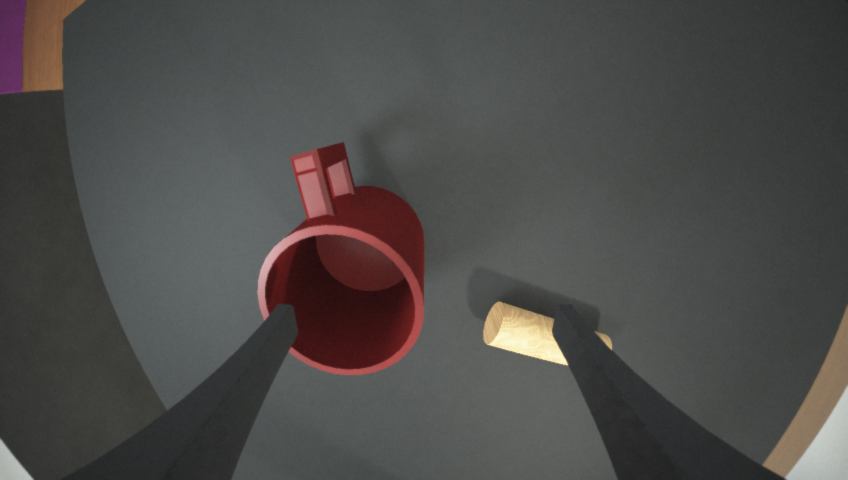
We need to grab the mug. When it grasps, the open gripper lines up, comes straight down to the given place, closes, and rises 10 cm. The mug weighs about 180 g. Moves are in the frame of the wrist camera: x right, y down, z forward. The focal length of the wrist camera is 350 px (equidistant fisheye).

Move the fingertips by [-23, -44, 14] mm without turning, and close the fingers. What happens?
It's held firmly, and lifts cleanly.

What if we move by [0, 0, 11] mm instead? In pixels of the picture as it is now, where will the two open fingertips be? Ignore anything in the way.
[303, 313] and [545, 314]

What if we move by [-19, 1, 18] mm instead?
[272, 311] and [500, 314]
